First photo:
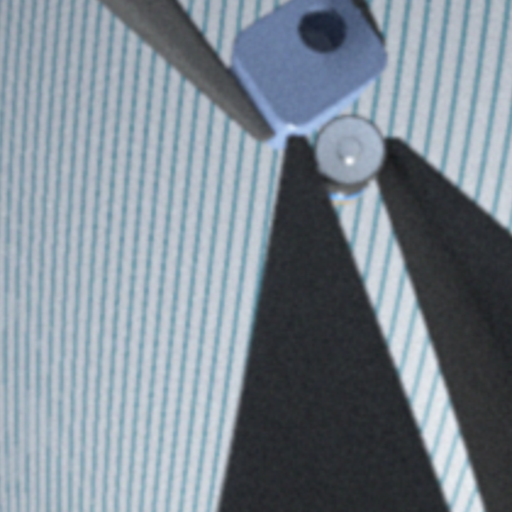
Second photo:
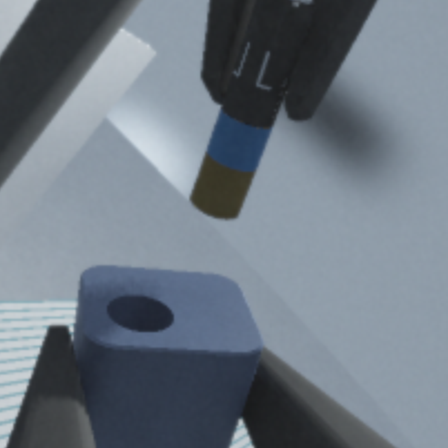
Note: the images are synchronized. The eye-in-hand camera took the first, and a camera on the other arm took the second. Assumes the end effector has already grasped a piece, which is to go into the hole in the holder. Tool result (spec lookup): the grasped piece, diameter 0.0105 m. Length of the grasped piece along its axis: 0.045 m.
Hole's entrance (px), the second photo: (140, 313)
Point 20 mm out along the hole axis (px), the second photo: (160, 199)
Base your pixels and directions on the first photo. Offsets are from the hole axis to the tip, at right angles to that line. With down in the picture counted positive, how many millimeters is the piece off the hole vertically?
33.2 mm
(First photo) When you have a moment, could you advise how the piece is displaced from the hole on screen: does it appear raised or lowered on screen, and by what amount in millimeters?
Lowered, 33.2 mm
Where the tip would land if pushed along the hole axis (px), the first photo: (336, 181)
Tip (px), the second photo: (213, 207)
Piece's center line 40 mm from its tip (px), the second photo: (282, 14)
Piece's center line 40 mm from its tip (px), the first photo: (348, 153)
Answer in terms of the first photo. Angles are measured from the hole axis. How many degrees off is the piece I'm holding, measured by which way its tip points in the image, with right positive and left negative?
9°
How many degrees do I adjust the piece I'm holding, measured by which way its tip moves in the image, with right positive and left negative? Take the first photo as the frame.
-9°
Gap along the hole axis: 7.3 mm
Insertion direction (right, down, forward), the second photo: [-0.09, 0.91, 0.41]
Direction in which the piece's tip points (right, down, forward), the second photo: [-0.21, 0.84, 0.49]
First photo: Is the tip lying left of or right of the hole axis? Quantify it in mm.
Right, 2.1 mm
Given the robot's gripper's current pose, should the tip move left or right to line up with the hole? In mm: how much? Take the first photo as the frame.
Left, 2.1 mm
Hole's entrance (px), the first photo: (322, 29)
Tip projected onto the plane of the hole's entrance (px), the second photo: (207, 240)
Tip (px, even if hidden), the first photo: (343, 178)
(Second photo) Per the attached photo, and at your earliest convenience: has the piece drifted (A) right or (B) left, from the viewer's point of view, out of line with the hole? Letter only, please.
A
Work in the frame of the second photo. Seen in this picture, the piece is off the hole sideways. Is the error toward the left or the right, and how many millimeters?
Toward the right, 9.1 mm
